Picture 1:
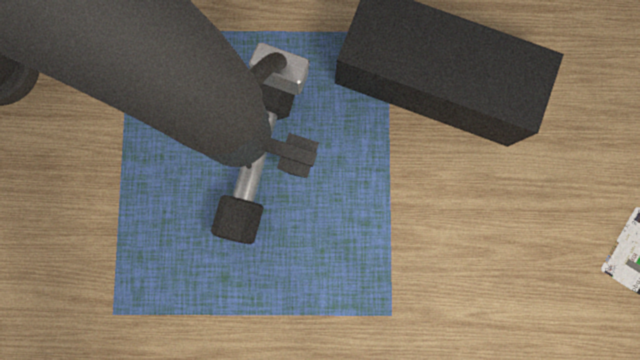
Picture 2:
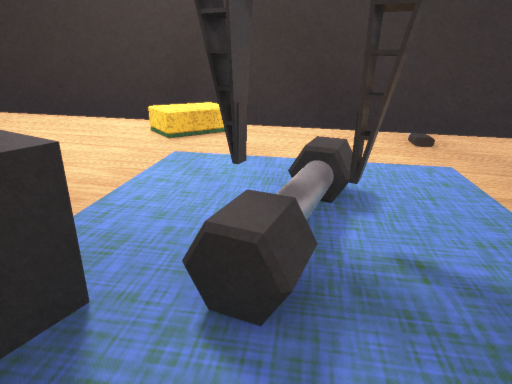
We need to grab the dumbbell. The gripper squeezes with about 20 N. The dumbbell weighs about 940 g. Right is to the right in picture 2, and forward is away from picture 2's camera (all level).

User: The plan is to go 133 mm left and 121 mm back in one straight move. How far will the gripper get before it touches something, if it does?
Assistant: About 51 mm
